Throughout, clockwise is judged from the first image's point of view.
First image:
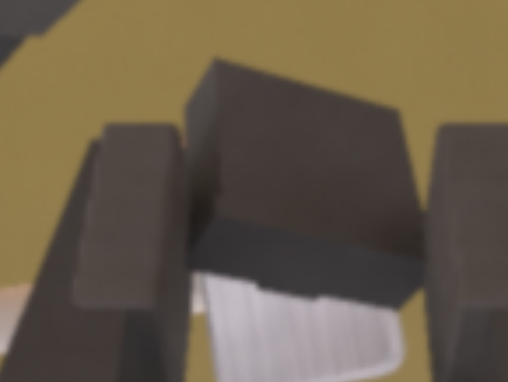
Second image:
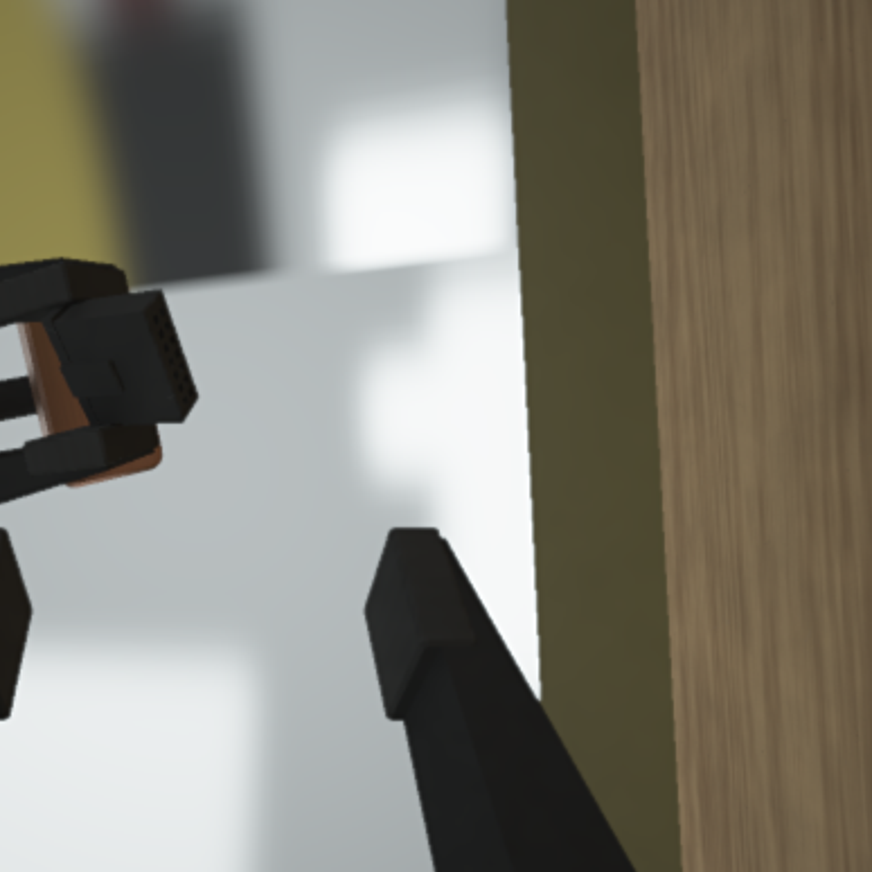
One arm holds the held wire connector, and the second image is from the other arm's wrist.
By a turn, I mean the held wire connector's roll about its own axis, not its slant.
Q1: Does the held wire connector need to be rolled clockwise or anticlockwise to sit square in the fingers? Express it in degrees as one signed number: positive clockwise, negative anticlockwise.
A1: -27.4
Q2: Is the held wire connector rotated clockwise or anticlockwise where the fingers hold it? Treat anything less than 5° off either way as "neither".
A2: Clockwise
